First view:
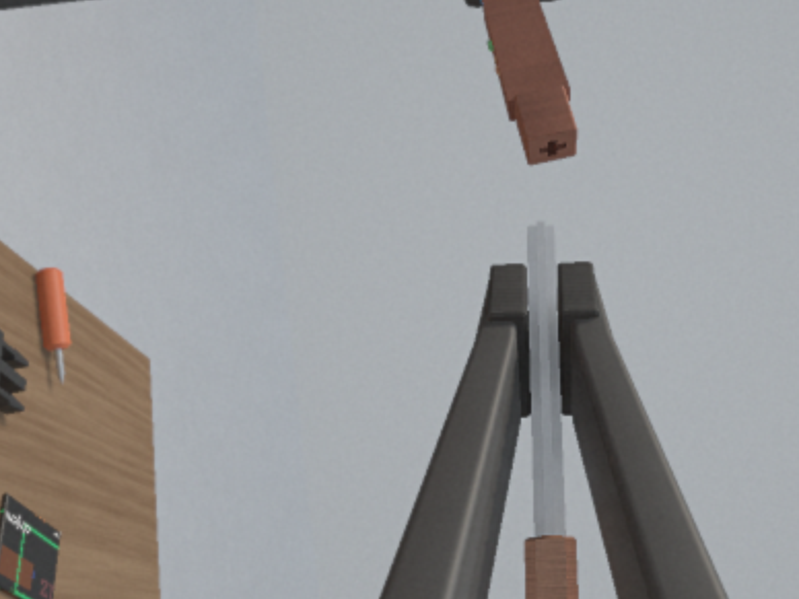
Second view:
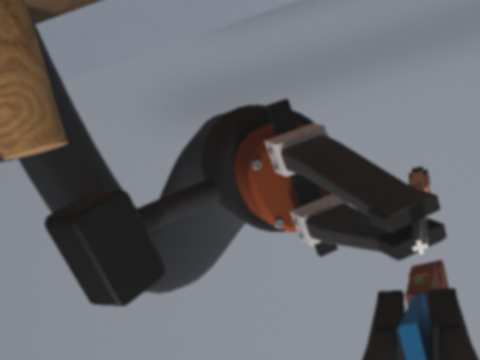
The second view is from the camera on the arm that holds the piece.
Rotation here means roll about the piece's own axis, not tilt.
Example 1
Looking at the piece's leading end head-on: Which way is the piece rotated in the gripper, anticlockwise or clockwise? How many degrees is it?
11° clockwise
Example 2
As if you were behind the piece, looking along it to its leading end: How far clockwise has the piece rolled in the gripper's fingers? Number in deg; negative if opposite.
-11
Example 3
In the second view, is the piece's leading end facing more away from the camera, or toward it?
Away
